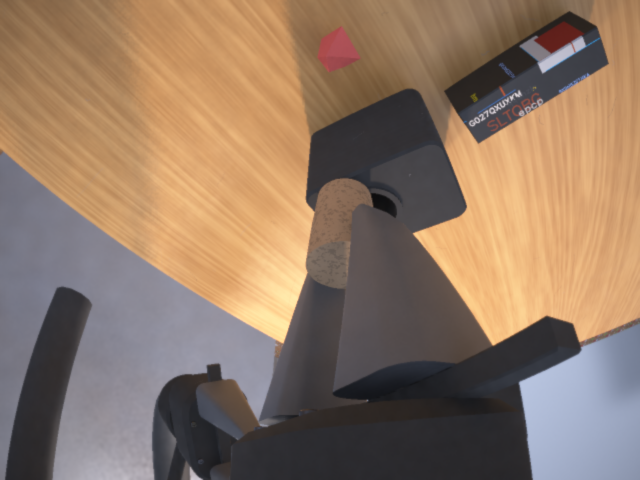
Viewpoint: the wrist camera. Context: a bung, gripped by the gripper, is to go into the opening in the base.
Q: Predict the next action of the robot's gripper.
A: Tilt the bung's rear end 3° farther from the camera, pivoting on its leading end. Move the bung 10.1 mm right and 10.8 mm farther from the camera. Then push it straight in.
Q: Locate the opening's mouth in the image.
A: [368, 214]
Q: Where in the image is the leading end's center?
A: [344, 199]
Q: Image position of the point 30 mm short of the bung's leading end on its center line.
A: [344, 253]
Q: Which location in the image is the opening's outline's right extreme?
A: [397, 212]
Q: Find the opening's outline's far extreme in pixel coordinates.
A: [369, 232]
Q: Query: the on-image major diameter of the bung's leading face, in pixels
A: 53 px
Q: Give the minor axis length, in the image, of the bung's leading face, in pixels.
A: 40 px
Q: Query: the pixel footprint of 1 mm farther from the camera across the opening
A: 1.5
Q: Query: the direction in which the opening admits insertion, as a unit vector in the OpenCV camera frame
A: [0.03, -0.77, 0.63]
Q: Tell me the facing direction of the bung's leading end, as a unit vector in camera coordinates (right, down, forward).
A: [0.06, -0.74, 0.67]
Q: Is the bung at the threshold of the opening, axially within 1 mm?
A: Yes
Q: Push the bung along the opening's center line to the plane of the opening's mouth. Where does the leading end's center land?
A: [344, 198]
